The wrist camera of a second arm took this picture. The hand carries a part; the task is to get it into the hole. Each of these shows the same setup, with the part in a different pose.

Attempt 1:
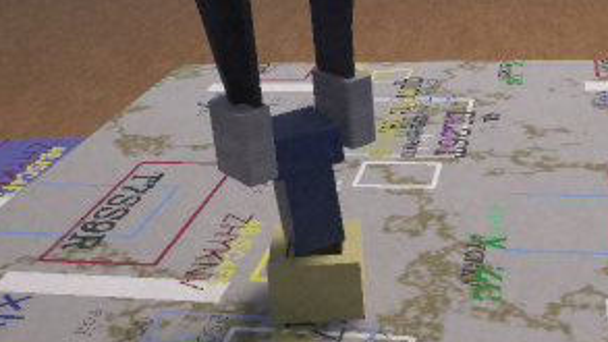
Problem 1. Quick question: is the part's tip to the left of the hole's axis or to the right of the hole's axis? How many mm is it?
left, 0.2 mm

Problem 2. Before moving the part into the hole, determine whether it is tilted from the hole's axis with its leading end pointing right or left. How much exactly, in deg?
right, 4°

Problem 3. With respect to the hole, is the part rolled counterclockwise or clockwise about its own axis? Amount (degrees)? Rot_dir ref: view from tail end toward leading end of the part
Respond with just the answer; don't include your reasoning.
counterclockwise, 22°

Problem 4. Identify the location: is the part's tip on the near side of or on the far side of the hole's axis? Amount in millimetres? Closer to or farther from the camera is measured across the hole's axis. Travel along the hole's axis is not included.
far side, 0.1 mm
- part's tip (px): (314, 240)
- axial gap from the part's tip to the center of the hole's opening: 0.8 mm

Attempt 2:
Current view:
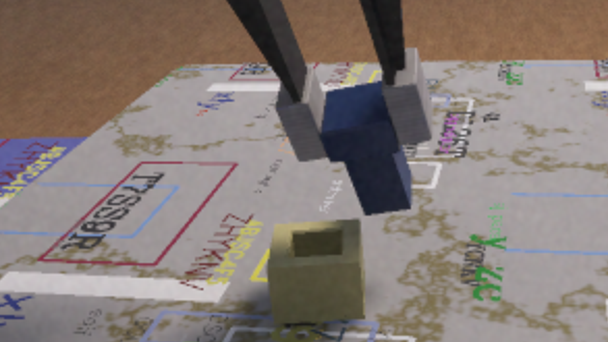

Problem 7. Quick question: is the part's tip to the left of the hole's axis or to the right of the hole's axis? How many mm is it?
right, 26.9 mm

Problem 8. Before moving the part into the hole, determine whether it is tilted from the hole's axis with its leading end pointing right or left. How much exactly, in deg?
right, 12°

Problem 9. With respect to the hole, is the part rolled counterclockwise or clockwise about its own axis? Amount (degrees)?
clockwise, 7°

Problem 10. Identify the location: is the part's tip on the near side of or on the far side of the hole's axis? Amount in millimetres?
far side, 17.7 mm
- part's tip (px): (389, 197)
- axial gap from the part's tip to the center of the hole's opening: 5.7 mm

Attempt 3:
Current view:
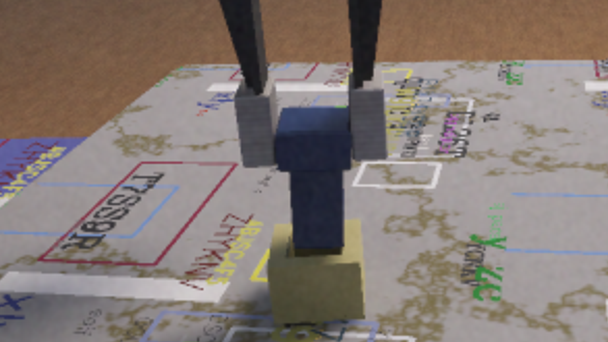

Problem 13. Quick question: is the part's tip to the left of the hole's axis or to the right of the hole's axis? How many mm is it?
right, 1.7 mm

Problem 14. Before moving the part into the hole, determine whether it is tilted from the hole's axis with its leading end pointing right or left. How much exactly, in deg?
left, 3°

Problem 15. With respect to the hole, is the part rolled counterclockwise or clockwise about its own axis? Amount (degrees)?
0°
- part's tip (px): (319, 237)
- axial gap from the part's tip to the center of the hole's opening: 1.6 mm
